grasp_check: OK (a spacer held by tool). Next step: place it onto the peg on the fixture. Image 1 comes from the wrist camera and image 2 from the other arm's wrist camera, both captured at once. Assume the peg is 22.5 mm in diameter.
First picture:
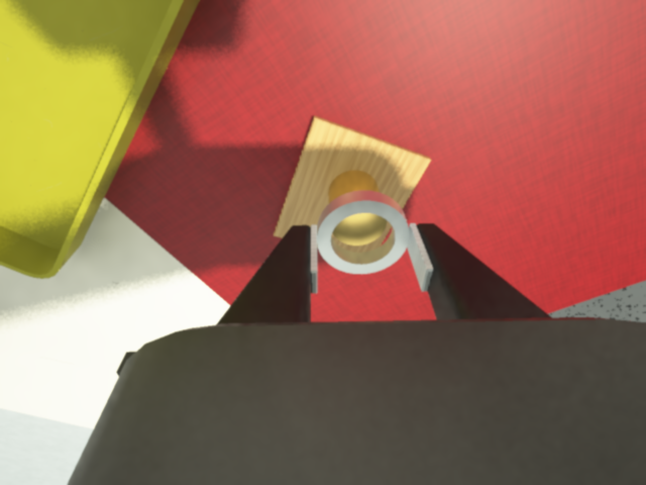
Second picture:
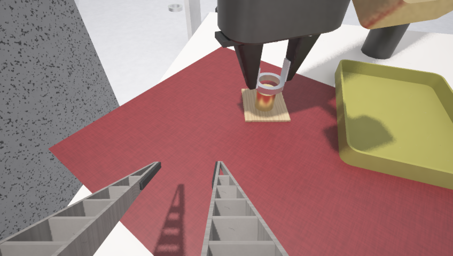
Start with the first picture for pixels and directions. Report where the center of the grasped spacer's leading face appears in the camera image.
(361, 228)
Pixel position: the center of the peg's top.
(358, 223)
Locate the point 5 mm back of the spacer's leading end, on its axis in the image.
(362, 236)
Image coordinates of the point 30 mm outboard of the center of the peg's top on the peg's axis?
(367, 275)
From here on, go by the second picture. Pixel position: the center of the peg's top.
(266, 89)
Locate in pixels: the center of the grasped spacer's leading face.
(268, 86)
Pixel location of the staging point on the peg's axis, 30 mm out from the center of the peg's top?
(270, 66)
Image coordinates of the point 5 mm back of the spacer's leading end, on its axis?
(269, 82)
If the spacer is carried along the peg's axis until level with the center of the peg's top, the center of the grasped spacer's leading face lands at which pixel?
(267, 90)
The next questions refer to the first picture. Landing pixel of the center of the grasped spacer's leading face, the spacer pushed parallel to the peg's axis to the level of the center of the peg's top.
(359, 218)
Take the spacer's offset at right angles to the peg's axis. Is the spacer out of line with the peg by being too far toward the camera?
Yes
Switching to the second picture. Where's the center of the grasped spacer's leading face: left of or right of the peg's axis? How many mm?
1 mm right
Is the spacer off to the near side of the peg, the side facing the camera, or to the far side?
near
